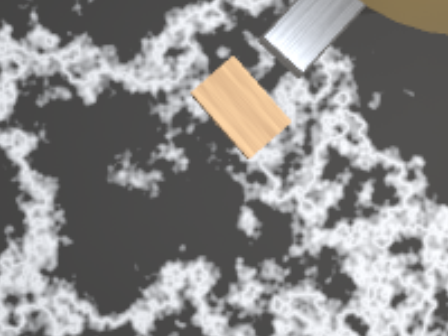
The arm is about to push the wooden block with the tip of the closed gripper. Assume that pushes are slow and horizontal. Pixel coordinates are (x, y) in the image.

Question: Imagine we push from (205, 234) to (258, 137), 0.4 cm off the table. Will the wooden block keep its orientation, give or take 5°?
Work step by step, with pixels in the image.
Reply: In the image, it goes mostly up.
The center of mass is at (240, 108).
The push's line passes right of the center of mass.
Pushing up, right of the center of mass, turns it counterclockwise.
Answer: No
